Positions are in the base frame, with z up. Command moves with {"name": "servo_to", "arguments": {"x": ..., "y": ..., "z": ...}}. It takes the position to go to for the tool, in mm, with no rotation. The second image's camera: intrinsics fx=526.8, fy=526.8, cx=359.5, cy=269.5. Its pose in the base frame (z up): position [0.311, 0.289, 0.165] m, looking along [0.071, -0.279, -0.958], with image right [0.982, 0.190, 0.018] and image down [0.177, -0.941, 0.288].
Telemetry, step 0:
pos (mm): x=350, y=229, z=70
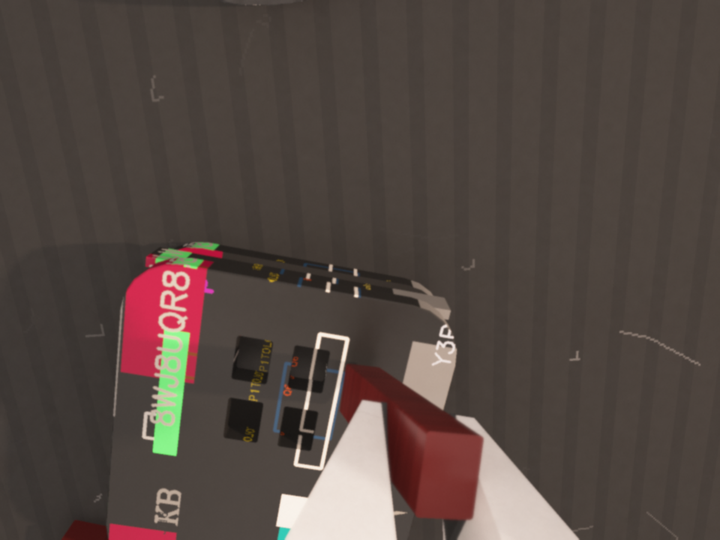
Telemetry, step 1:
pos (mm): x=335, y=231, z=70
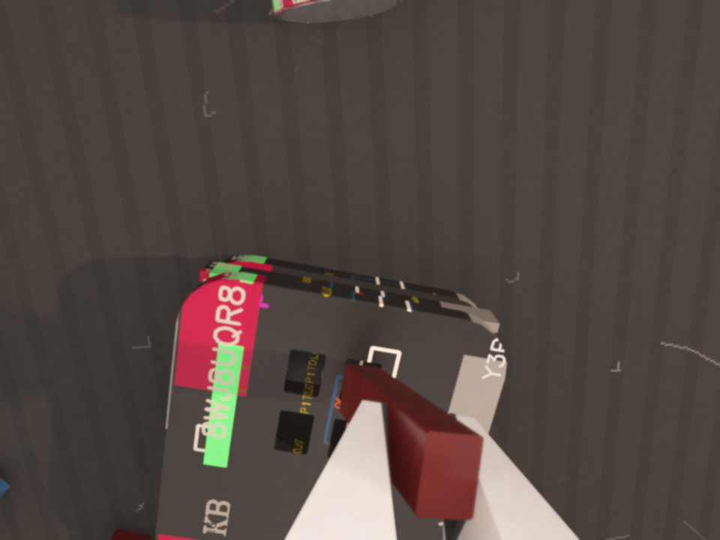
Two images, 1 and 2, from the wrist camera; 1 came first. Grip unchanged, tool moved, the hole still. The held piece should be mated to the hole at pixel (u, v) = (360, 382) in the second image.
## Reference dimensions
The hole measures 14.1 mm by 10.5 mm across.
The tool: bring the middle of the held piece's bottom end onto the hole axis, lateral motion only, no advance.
{"name": "servo_to", "arguments": {"x": 335, "y": 230, "z": 70}}
